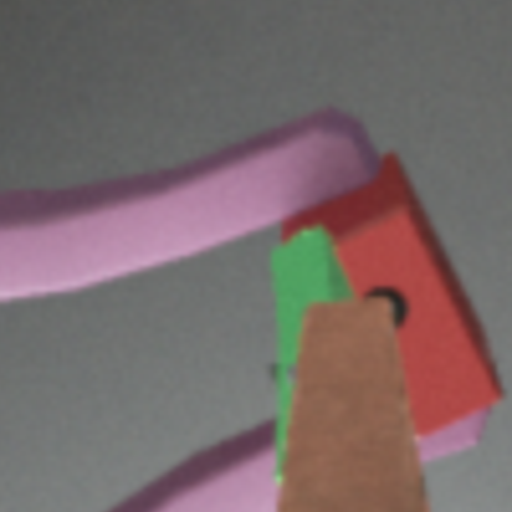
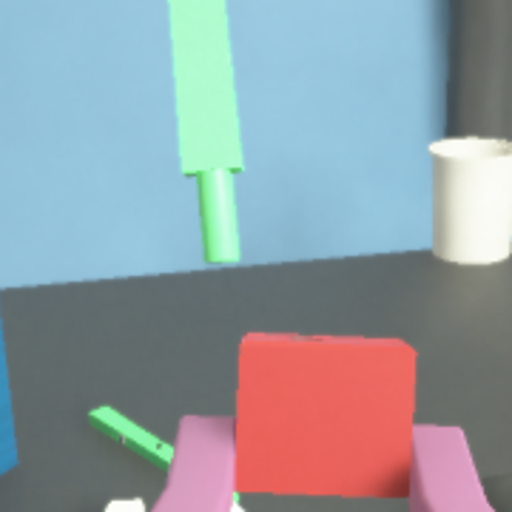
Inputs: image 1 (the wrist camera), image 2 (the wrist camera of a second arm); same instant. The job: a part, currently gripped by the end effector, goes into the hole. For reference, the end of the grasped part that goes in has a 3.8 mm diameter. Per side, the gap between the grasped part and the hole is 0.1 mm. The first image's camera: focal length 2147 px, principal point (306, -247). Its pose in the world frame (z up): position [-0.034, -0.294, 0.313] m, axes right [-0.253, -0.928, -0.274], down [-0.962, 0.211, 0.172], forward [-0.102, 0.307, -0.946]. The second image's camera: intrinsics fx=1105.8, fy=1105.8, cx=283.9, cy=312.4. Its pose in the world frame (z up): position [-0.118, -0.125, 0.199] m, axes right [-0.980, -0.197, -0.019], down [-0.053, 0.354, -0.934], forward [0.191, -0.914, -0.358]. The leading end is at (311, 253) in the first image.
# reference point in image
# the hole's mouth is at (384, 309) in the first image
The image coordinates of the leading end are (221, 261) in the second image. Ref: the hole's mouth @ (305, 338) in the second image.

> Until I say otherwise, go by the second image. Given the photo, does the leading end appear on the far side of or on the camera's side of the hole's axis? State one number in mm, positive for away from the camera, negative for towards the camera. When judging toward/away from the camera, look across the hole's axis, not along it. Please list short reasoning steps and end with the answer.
The second image: leading end at (221, 261), hole at (305, 338)
The first image: leading end at (311, 253), hole at (384, 309)
Let g be the gap along the axis, d the offset away from the second image's camera, and s the offset to the right in the second image
s ≈ -9.5 mm
In the second image it looks 7.9 mm out along the axis: 1.0 g + 0.08 d = 7.9
In the first image it looks -4.8 mm across the axis (right is positive): 0.96 d + 0.29 s = -4.8
Solving: g = 8.1 mm, d = -2.1 mm
Final answer: -2.1
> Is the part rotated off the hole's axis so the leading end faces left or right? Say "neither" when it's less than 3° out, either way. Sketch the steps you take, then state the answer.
Leading end at (221, 261)
20 mm back along its center line: (204, 76)
If it were straight, that would be at (229, 73)
The difference has a component of 25.3 px left
At about 9.35 px/mm, that's 25.3 / 9.35 = 2.7 mm
Its back end leans asin(2.7 / 20) = 8° that way, so its leading end points right
Final answer: right
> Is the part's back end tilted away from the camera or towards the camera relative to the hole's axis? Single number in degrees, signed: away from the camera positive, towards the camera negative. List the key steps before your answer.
If it were straight, the part would be seen about 89° from end-on
It's seen about 93° from end-on
Its back end leans 93 - 89 = 4° away from the camera, so its leading end points towards the camera
Final answer: 4
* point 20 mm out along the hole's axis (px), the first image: (401, 408)
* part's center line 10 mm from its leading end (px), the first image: (314, 278)
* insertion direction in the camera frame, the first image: [-0.03, -0.10, 0.99]
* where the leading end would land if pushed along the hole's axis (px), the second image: (218, 336)
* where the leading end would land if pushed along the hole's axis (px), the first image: (308, 220)
